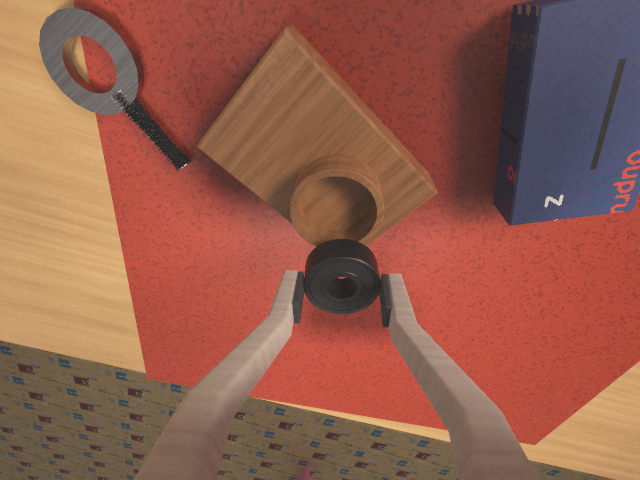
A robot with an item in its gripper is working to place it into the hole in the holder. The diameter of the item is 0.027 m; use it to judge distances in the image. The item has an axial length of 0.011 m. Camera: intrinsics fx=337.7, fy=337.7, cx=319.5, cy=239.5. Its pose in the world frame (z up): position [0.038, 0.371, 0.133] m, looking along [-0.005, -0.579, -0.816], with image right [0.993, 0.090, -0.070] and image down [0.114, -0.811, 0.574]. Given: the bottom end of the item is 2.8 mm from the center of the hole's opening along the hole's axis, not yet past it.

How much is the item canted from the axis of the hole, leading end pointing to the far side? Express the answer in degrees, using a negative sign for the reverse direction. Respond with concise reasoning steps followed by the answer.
If it were straight, the item would be seen about 40° from end-on
It's seen about 40° from end-on
Its tail end leans 40 - 40 = 0°
Answer: 0
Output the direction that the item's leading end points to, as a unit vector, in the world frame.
[-0.05, -0.01, -1.00]
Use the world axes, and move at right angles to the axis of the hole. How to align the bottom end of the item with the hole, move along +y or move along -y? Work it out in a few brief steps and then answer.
Move right ≈ -2.6 mm, along [1.00, 0.09, 0.00]
Move to the far side ≈ -21.9 mm, along [0.09, -1.00, 0.00]
y: -2.6 × 0.09 + -21.9 × -1.0 = 21.7 mm
Answer: +y
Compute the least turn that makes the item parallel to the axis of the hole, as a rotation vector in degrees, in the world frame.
[0, -3, 0]
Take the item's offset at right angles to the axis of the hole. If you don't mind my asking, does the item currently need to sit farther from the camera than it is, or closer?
closer
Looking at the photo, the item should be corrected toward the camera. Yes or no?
Yes
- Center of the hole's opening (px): [336, 213]
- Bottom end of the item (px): [341, 268]
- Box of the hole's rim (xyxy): [296, 176, 377, 246]
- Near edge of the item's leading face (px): [342, 238]
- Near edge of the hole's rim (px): [337, 176]
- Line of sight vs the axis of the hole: 31°
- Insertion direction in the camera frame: [0.07, -0.57, 0.82]
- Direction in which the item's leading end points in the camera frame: [0.02, -0.57, 0.82]
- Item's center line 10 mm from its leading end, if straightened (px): [340, 286]
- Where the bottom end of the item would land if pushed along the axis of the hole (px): [341, 263]
